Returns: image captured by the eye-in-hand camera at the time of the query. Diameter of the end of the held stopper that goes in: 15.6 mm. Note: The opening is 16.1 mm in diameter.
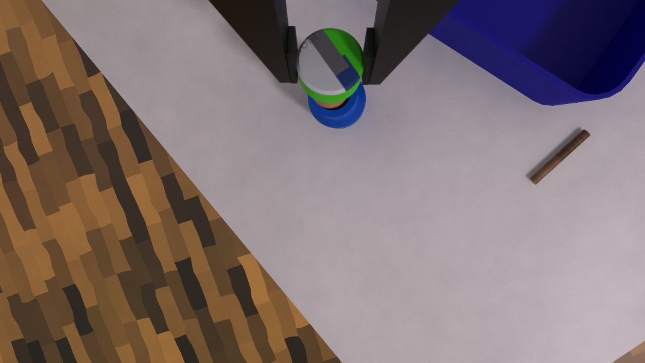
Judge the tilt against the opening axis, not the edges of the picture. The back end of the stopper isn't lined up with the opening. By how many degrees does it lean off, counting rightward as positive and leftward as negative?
+4°

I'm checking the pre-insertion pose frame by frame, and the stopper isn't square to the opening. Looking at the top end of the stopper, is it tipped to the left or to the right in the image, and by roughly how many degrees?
To the right, about 4°

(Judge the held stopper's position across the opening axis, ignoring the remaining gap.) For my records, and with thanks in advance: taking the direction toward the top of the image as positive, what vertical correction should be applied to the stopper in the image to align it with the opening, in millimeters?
+1 mm

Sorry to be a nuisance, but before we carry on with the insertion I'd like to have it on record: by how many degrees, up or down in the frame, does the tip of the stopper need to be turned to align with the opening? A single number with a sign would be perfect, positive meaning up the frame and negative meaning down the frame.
+10°
